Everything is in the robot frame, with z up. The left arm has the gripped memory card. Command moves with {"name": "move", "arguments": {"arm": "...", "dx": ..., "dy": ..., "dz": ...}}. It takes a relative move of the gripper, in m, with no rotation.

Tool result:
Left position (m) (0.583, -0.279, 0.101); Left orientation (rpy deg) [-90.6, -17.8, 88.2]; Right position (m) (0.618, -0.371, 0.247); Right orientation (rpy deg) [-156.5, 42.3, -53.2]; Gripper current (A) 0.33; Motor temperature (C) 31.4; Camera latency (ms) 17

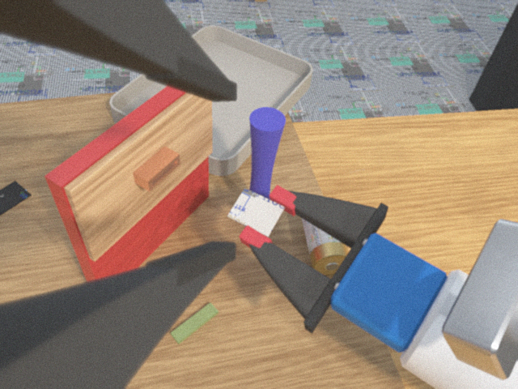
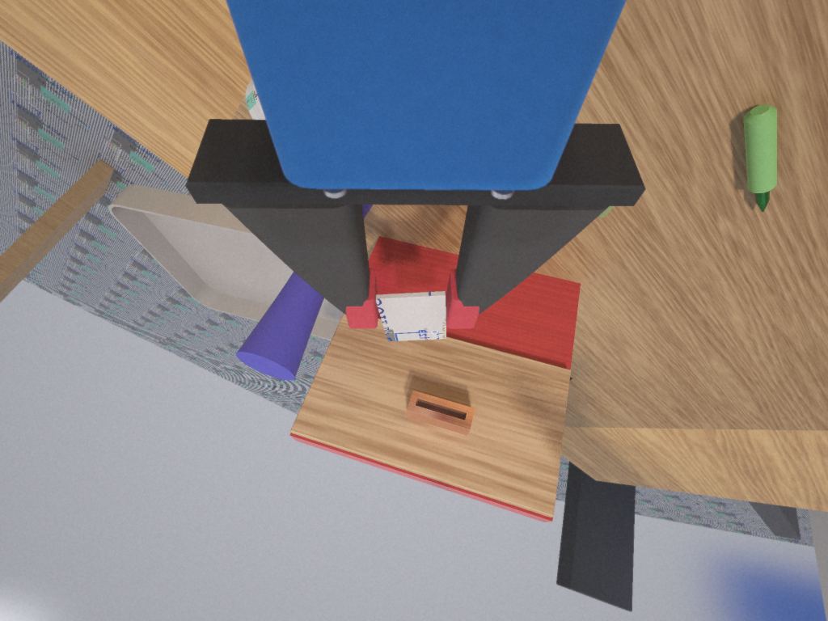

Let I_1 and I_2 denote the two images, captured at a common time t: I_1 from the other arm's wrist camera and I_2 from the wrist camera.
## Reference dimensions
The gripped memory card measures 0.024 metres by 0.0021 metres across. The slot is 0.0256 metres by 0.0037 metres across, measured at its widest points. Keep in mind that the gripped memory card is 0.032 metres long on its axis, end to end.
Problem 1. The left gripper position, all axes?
(0.583, -0.279, 0.101)
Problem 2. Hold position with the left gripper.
{"name": "move", "arguments": {"arm": "left", "dx": 0.000, "dy": 0.000, "dz": 0.000}}
